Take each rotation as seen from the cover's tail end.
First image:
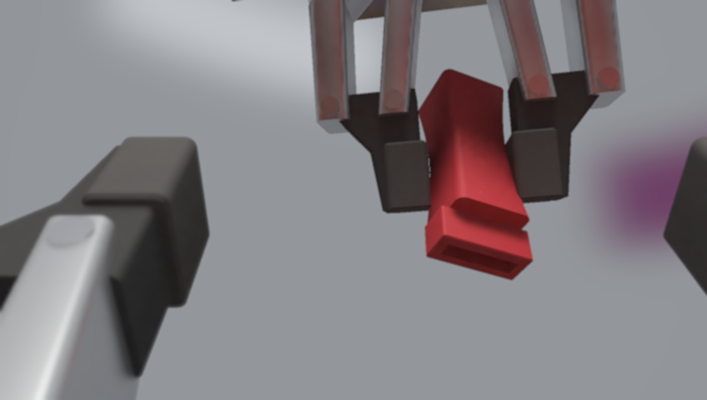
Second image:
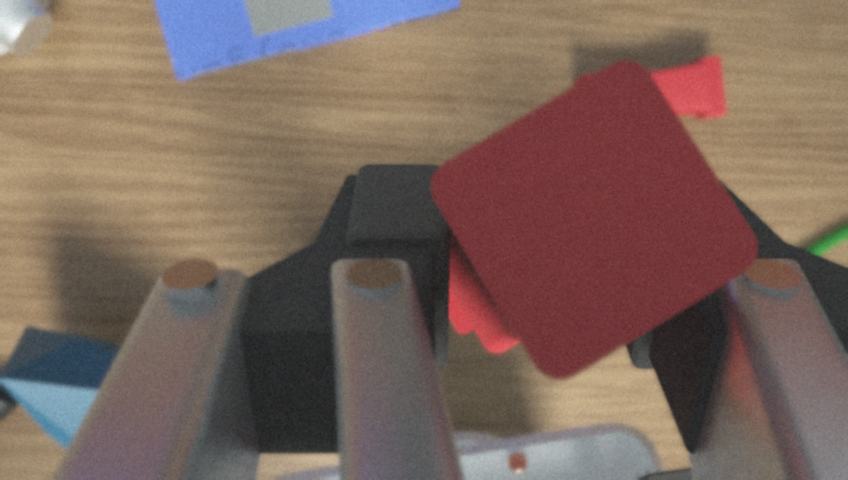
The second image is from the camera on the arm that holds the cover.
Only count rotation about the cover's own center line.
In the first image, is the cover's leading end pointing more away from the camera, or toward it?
Toward
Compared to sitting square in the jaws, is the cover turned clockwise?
No
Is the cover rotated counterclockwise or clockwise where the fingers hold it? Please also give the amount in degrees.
Counterclockwise, 30.9 degrees
